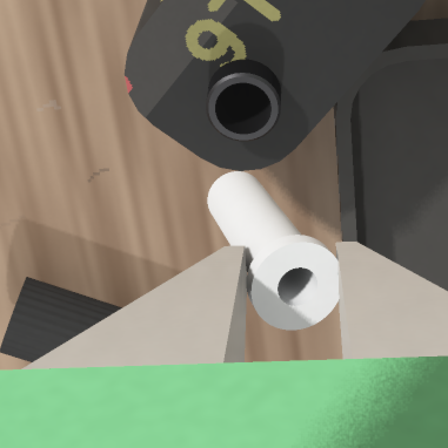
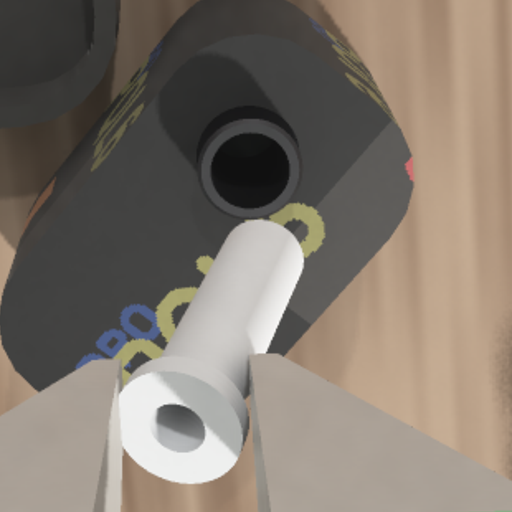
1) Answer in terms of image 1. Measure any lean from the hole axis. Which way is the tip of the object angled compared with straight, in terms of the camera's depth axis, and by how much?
Away from the camera, 10.3°
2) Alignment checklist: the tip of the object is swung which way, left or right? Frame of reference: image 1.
left
